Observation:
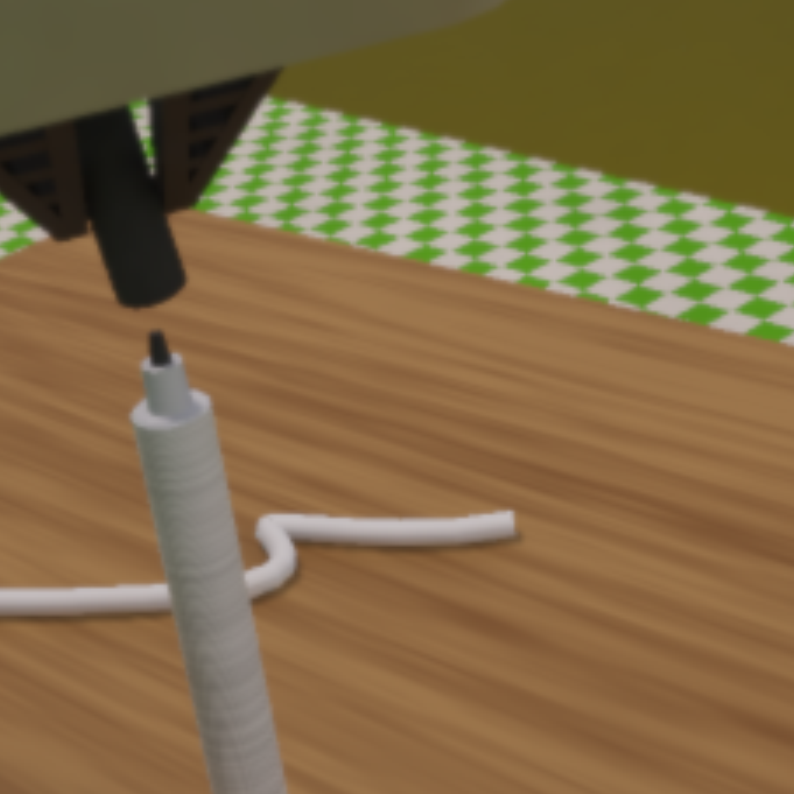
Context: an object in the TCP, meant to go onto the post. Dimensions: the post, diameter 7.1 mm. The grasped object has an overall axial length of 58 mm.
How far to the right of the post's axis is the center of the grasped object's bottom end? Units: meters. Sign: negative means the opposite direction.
0.0008
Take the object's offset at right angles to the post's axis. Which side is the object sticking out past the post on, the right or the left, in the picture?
right
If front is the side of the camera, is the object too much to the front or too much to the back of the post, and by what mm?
Too much to the front, 10.1 mm.
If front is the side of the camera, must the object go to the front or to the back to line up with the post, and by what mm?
To the back, 10.1 mm.
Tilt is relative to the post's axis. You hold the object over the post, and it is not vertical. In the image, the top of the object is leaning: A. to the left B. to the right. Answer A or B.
A
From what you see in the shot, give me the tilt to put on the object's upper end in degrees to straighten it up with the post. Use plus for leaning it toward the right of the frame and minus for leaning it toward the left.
7°
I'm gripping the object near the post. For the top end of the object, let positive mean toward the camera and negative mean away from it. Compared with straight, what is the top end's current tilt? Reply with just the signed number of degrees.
5
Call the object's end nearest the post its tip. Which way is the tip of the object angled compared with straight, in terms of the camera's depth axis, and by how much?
Away from the camera, 5°
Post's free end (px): (155,332)
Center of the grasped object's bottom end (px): (152,289)
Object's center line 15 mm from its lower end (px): (121,200)
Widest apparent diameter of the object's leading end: 74 px
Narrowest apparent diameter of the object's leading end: 34 px
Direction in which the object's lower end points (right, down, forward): [0.22, 0.85, 0.48]
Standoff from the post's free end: 0.0112 m
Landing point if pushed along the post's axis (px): (166,358)
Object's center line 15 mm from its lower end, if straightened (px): (132,194)
